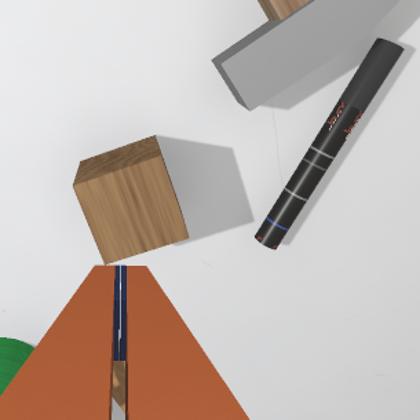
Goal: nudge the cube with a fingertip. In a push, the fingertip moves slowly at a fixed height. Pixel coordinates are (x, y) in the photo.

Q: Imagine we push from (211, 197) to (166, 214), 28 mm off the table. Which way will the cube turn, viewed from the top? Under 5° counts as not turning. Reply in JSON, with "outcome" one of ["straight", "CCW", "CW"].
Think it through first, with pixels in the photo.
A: In the photo, it goes mostly left.
The center of mass is at (131, 196).
The push's line passes below the center of mass.
Pushing left, below the center of mass, turns it clockwise.
Answer: {"outcome": "CW"}
